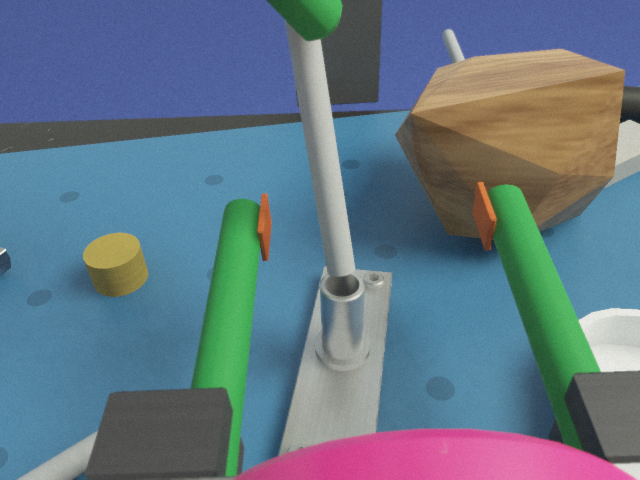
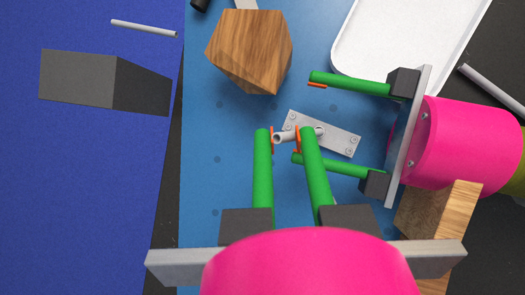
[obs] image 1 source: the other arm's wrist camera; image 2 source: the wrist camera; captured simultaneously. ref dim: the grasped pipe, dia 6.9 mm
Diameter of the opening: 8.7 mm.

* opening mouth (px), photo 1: (342, 284)
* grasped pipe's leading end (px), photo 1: (341, 270)
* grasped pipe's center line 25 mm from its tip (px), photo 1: (325, 171)
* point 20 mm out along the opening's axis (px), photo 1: (341, 221)
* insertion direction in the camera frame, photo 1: [0.03, 0.77, 0.64]
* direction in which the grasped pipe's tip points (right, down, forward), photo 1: [0.16, 0.93, 0.32]
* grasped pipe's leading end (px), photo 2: (319, 132)
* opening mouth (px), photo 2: (318, 131)
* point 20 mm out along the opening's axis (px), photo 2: (320, 131)
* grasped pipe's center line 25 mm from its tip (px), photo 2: (309, 133)
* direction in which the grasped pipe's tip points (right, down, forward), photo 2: [0.52, -0.10, 0.85]
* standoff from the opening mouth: 5.3 mm
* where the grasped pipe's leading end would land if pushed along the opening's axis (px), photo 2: (319, 132)
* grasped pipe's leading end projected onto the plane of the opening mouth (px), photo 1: (341, 286)
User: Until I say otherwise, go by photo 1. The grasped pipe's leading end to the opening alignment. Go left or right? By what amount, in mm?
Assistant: 0.2 mm right
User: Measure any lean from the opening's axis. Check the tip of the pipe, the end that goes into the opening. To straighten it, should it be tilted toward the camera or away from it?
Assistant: Away from it
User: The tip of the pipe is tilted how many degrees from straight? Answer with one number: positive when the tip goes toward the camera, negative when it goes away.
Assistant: +20°
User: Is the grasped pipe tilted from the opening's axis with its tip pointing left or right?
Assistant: right
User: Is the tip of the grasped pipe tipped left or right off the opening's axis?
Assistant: right
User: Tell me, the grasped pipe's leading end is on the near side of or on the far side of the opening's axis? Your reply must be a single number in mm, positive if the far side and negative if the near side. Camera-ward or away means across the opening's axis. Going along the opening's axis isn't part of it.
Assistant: -0.8
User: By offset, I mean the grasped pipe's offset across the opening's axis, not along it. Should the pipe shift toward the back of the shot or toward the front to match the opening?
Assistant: Toward the back
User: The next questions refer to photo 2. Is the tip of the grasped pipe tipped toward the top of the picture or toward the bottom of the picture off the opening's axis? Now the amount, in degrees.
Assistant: 3° up
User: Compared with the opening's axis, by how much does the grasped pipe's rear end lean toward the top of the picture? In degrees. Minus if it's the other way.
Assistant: -3
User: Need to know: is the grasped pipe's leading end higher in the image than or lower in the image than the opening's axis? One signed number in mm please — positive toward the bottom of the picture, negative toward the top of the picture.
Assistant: 0.4
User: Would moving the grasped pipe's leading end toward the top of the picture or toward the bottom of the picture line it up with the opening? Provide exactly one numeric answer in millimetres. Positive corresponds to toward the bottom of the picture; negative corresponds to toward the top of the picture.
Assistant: -0.4
